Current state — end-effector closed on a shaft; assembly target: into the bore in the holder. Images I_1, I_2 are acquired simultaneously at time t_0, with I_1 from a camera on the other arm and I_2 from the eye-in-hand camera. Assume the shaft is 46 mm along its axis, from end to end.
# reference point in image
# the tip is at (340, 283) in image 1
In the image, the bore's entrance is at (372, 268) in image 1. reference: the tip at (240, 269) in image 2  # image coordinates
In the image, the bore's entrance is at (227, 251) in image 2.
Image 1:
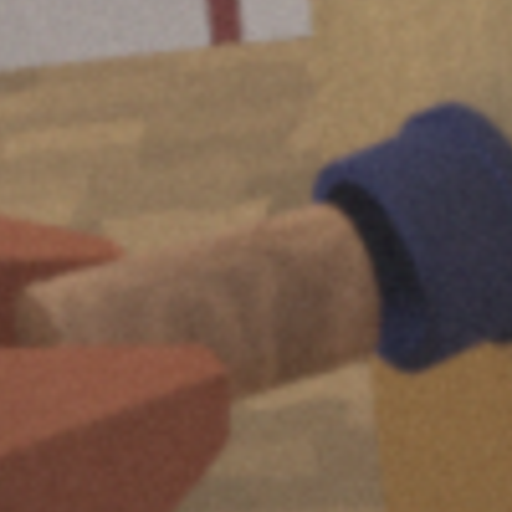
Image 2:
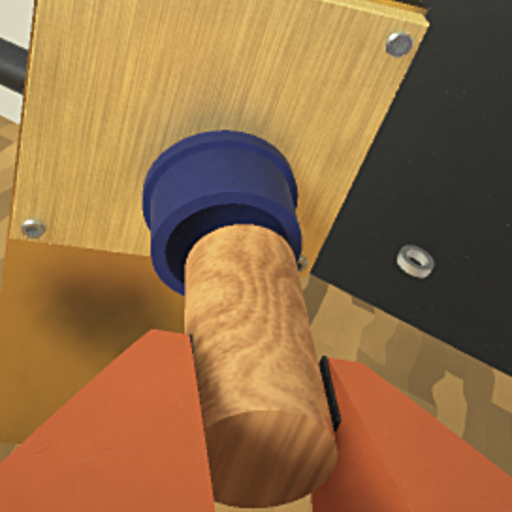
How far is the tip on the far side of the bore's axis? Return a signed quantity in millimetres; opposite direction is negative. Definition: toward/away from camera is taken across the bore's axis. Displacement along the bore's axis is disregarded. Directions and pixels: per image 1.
-2.4
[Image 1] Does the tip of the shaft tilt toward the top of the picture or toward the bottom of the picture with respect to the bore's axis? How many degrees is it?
7° down
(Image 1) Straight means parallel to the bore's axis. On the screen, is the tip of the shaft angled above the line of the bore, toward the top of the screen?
No
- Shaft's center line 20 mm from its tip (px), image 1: (216, 320)
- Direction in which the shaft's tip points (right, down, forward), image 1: [0.81, -0.30, 0.50]
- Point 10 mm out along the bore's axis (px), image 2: (231, 284)
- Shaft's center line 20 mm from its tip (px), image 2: (247, 337)
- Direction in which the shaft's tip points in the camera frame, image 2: [-0.05, -0.50, 0.86]
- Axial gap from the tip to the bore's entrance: 6.9 mm
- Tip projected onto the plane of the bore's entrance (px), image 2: (237, 247)
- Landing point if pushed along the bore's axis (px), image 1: (379, 265)
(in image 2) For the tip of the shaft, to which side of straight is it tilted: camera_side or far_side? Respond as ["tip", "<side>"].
["tip", "far_side"]
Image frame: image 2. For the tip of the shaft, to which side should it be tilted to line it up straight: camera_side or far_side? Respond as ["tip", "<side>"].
["tip", "camera_side"]
